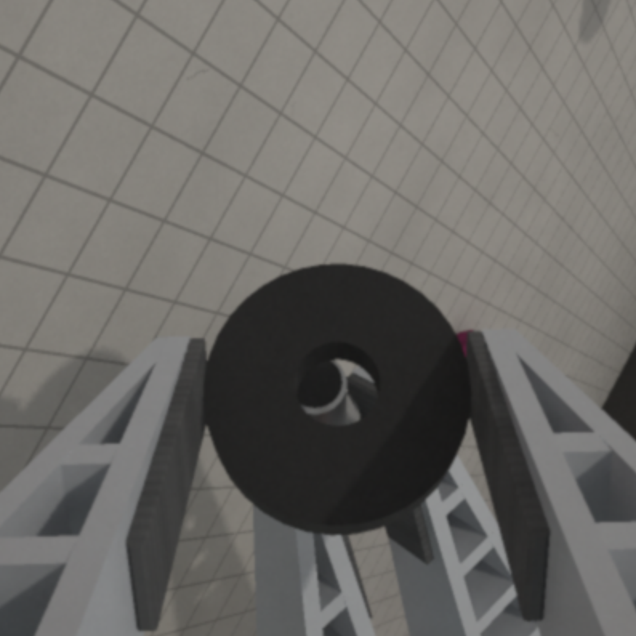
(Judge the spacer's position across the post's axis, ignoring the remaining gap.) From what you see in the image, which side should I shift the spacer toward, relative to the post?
The left
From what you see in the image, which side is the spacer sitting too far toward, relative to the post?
The right
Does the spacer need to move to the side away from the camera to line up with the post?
Yes
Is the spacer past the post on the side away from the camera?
No
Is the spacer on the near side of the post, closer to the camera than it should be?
Yes
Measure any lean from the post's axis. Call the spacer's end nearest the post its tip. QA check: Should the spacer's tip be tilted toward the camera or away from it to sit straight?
The tip should be tilted 2° toward the camera.
